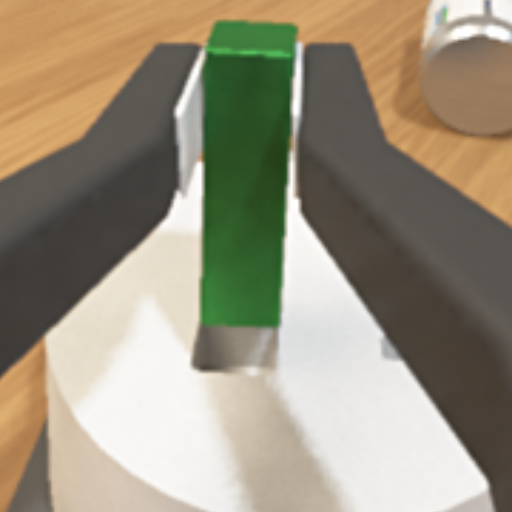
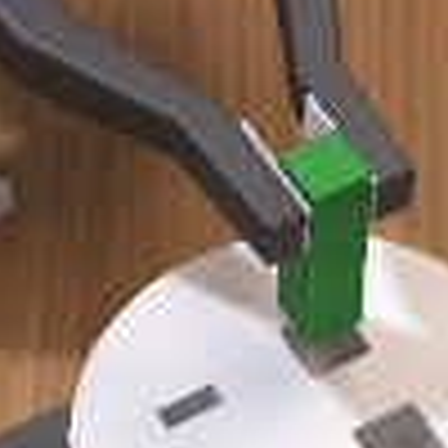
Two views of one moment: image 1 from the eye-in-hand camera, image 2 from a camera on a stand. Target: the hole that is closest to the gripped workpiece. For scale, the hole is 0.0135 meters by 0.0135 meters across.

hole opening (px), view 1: (236, 339)
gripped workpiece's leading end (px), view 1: (243, 298)
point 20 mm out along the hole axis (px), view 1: (242, 231)
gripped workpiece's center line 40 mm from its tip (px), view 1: (252, 61)
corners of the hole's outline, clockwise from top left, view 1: (201, 307), (280, 311), (276, 376), (187, 371)
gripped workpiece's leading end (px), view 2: (320, 311)
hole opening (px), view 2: (325, 340)
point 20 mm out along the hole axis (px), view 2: (327, 278)
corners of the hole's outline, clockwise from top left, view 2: (276, 329), (337, 300), (374, 350), (313, 380)
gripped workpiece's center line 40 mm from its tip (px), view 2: (324, 177)
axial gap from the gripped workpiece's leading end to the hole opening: 9 mm
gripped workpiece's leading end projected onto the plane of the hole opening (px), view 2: (319, 338)
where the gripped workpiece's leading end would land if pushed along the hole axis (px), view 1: (241, 344)
